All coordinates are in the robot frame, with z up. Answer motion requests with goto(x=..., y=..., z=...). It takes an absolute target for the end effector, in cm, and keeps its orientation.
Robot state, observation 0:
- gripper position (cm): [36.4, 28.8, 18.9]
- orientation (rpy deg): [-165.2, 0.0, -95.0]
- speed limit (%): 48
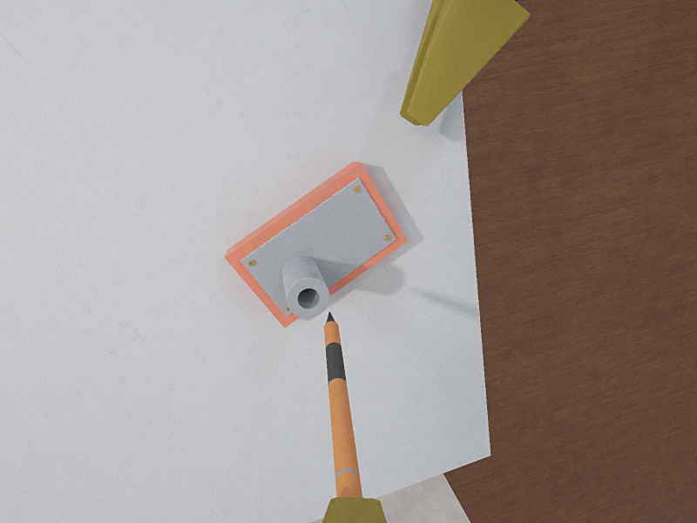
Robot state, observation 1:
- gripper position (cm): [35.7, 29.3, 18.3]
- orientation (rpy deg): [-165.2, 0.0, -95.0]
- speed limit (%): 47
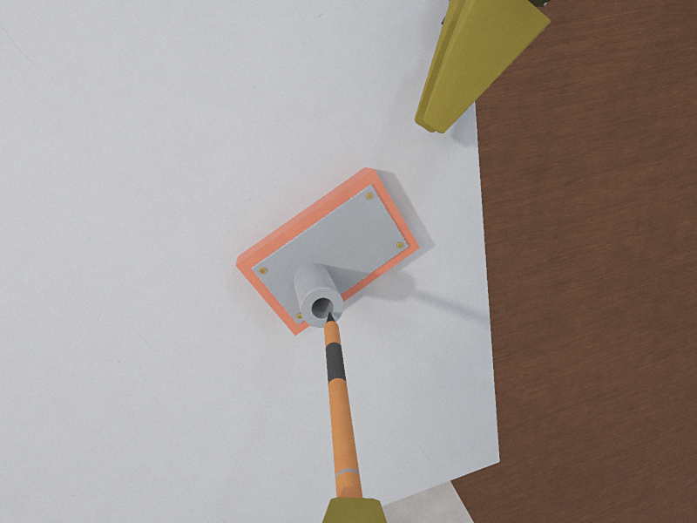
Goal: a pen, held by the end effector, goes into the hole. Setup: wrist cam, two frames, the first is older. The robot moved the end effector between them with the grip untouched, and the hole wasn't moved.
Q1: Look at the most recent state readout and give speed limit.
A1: 47%
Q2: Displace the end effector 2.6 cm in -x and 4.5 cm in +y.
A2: goto(x=33.1, y=33.8, z=18.3)
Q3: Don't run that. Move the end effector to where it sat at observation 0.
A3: goto(x=36.4, y=28.8, z=18.9)
